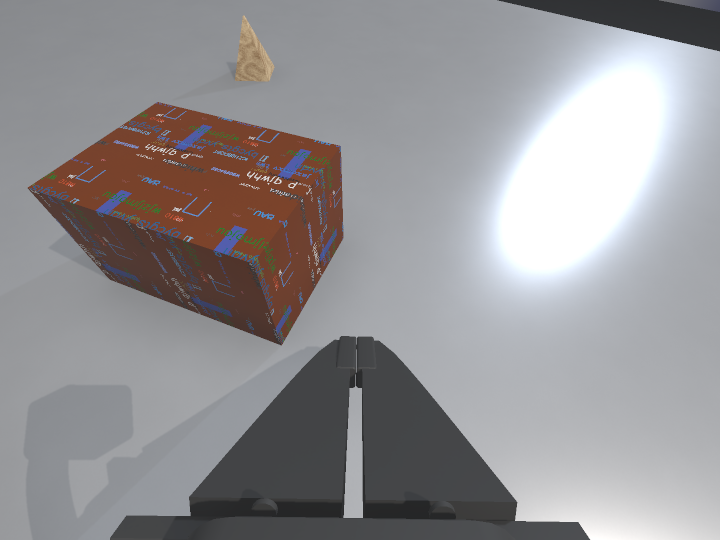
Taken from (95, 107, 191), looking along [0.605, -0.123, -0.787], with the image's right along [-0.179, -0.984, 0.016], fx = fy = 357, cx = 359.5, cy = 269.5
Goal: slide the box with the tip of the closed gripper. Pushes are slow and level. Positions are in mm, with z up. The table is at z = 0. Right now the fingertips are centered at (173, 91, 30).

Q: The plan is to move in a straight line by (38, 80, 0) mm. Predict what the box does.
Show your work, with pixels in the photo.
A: The push goes from (356, 344) to (195, 304).
In the photo, it goes mostly left.
The center of mass is at (216, 217). Projected to the push's height, it's at (220, 226).
The push's line passes below the center of mass.
Pushing left, below the center of mass, turns it clockwise.
Answer: It slides, and turns clockwise by about 20° (seen from above).

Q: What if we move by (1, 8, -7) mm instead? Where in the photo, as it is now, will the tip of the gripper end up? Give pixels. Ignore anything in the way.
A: (340, 352)
